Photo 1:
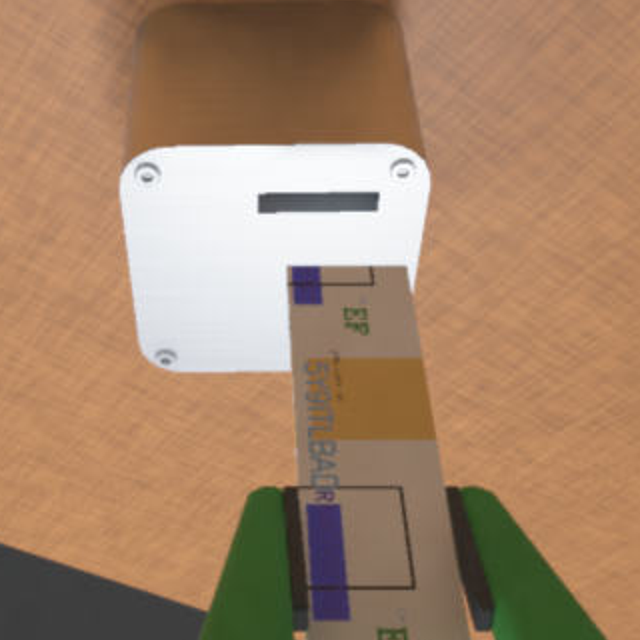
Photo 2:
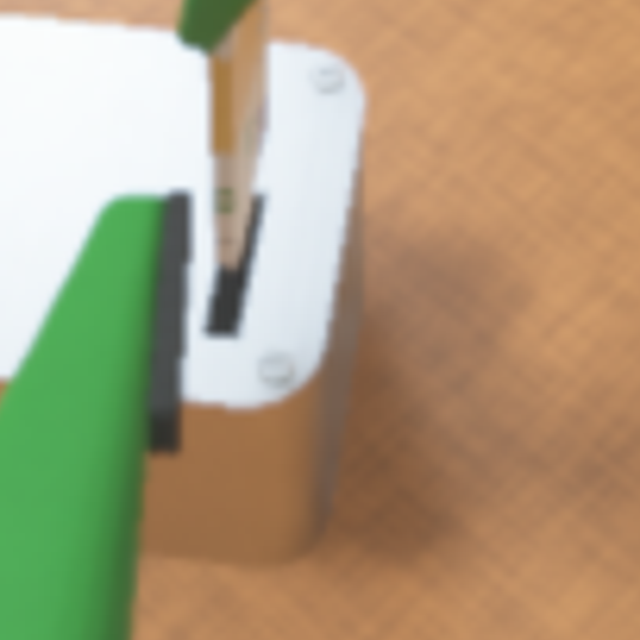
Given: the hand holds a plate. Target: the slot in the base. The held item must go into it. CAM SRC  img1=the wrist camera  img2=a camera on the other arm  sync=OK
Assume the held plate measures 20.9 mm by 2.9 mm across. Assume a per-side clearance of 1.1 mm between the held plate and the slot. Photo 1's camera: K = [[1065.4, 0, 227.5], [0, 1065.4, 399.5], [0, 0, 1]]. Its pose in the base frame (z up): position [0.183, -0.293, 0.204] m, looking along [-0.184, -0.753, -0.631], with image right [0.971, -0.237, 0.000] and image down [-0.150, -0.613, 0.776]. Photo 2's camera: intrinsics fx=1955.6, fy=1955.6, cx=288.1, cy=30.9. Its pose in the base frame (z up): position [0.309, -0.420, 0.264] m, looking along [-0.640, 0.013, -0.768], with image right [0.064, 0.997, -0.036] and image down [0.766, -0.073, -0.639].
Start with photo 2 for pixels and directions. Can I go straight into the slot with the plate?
No. Swing the plate's back end 2° to the left, pivoting on its tip. Move the plate 1.7 mm to the left and 4.2 mm further from the camera. Then guide it straight in.
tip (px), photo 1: (345, 270)
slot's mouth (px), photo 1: (317, 202)
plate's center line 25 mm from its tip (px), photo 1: (357, 375)
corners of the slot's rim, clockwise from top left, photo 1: (256, 192), (380, 190), (378, 211), (256, 213)
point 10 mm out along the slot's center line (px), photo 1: (320, 238)
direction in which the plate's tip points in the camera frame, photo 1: [0.00, -0.75, 0.66]
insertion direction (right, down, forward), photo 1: [0.00, -0.78, 0.63]
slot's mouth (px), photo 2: (235, 262)
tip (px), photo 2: (241, 193)
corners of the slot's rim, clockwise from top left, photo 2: (231, 188), (269, 192), (239, 340), (199, 336)
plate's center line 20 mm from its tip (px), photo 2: (239, 93)
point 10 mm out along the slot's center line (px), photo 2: (230, 219)
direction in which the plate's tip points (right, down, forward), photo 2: [-0.01, 0.63, 0.77]
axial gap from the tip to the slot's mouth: 21.2 mm
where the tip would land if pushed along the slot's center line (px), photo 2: (250, 287)
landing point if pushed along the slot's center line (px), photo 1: (337, 190)
